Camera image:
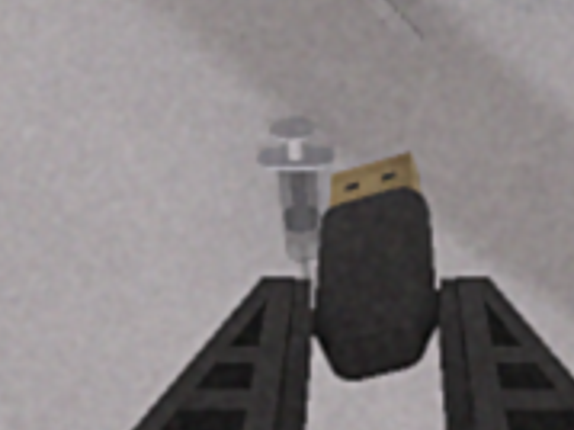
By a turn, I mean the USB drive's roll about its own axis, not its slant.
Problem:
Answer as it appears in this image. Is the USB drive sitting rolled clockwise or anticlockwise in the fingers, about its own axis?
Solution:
Anticlockwise

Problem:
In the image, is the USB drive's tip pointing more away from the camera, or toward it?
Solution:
Away

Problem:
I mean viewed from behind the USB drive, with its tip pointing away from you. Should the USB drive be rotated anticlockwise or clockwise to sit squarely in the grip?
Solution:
Clockwise
